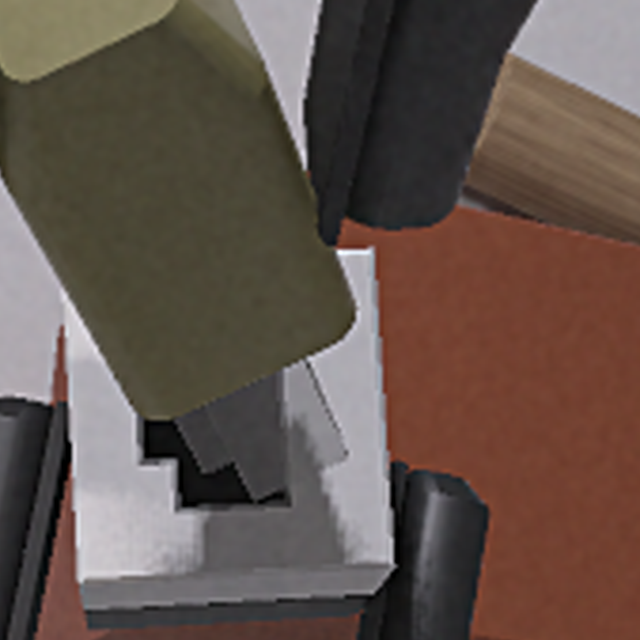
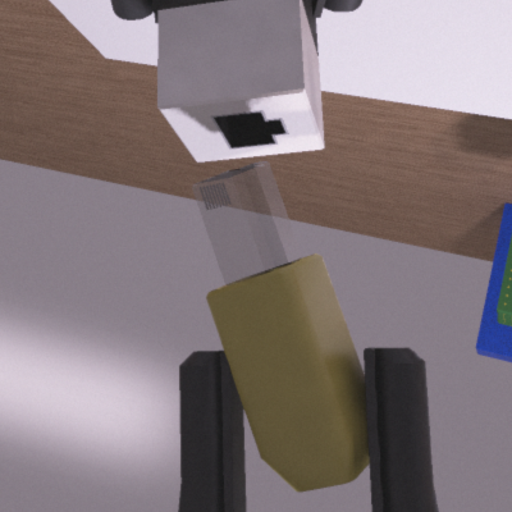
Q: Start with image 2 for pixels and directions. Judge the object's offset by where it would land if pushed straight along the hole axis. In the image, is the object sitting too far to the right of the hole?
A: No
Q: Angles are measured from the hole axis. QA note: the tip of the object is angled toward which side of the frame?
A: Left
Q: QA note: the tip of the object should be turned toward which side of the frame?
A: Right
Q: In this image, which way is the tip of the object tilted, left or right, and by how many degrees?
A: Left, 18 degrees
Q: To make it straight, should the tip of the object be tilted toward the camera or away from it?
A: The tip should be tilted 16° away from the camera.
